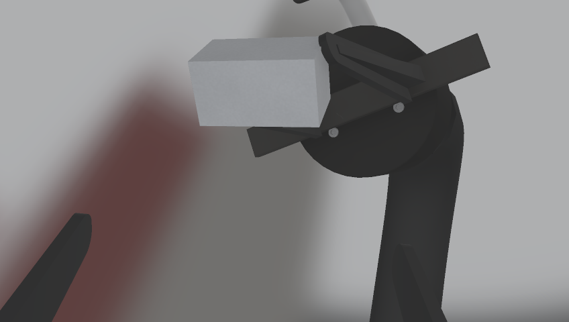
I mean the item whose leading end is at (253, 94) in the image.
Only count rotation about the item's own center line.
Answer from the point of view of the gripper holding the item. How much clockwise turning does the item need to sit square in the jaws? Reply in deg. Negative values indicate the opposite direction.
23

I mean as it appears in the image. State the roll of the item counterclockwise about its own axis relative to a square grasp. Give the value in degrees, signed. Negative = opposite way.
-23

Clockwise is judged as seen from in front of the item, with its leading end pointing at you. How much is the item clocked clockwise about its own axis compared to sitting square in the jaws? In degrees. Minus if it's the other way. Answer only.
23
